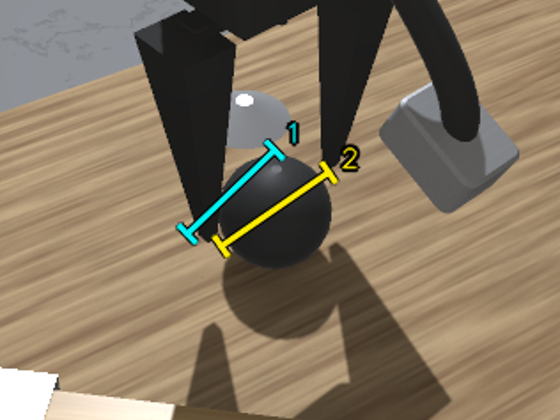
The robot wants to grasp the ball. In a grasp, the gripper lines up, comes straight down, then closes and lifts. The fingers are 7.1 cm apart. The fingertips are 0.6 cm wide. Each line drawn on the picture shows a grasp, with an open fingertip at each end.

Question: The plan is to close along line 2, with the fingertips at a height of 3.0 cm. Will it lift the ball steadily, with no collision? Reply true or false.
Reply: true
